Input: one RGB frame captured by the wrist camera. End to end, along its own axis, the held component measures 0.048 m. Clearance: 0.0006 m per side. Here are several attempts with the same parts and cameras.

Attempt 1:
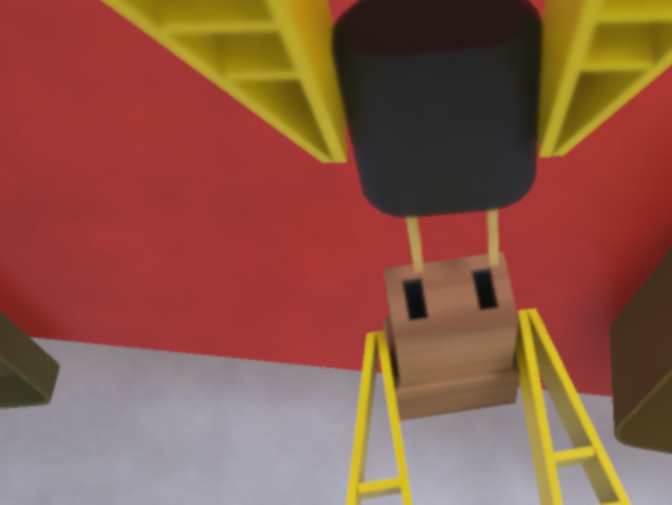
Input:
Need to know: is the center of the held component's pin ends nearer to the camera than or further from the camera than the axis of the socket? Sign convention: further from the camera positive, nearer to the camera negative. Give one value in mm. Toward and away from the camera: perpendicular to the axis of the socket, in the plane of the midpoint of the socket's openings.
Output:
2.4

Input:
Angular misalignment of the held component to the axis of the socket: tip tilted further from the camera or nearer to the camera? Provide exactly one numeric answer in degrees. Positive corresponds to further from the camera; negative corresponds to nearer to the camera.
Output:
-3

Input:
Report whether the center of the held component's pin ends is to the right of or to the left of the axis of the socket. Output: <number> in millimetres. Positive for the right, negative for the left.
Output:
0.9
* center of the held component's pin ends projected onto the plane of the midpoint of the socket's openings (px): (455,282)

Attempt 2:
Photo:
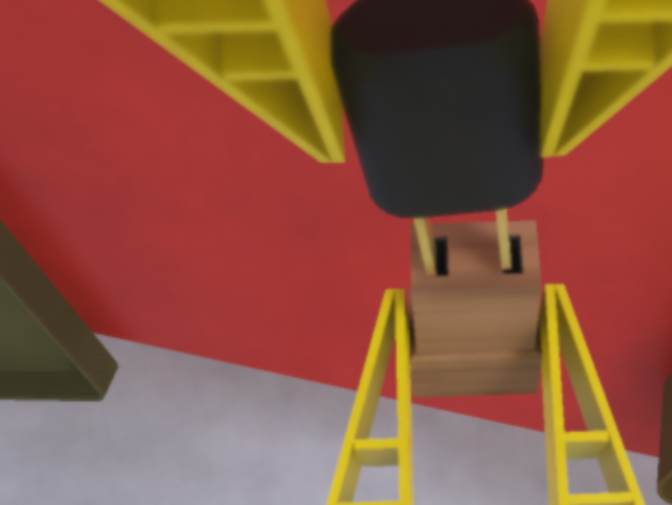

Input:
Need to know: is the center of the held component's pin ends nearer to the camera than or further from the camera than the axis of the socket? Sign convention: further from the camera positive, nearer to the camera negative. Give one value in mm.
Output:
-1.6

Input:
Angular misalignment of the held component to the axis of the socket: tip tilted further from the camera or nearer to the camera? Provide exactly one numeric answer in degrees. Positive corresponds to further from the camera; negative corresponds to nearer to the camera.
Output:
1

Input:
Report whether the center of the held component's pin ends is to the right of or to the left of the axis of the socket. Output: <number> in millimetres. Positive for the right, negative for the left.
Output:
-1.1
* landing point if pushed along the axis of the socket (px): (468,262)

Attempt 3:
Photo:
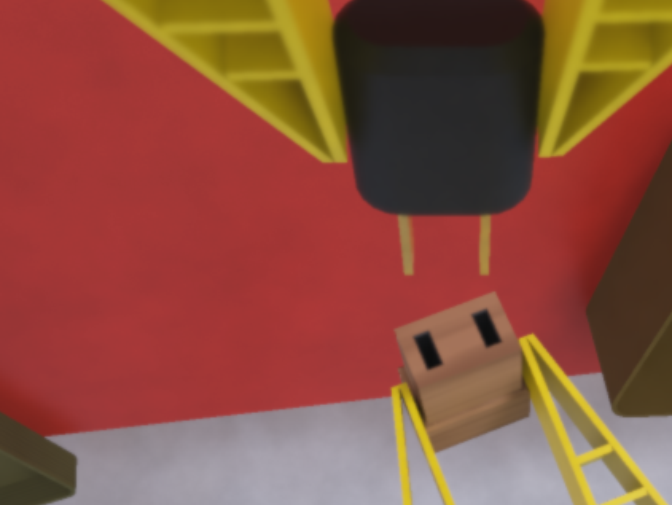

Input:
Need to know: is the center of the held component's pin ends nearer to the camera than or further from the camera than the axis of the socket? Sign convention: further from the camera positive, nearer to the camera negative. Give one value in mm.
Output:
-0.3

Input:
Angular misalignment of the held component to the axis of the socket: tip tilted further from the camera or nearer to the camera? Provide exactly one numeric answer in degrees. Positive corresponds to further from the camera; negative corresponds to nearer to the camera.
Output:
-5

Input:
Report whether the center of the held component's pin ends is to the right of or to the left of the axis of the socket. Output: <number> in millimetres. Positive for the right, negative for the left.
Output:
0.1
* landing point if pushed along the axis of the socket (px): (458,340)

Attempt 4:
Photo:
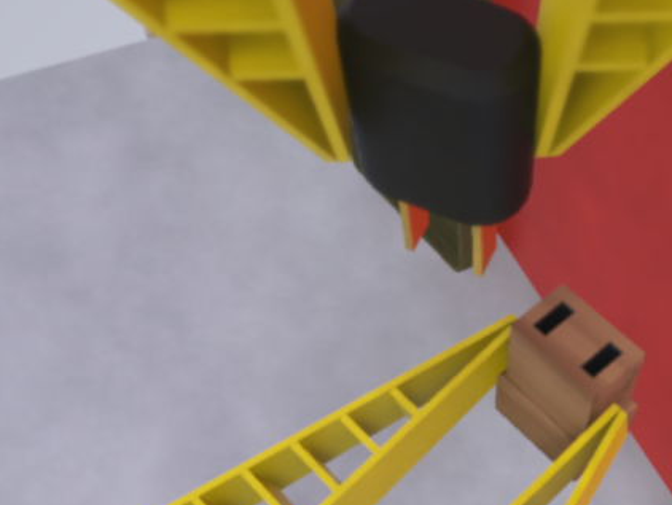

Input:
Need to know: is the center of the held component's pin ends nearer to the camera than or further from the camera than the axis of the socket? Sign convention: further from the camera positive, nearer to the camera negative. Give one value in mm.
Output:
1.8

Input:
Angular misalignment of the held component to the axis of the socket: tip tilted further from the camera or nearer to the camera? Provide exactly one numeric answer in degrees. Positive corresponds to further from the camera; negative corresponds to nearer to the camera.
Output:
4

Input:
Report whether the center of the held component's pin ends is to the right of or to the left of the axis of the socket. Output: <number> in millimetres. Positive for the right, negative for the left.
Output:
-24.2
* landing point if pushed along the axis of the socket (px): (453,320)
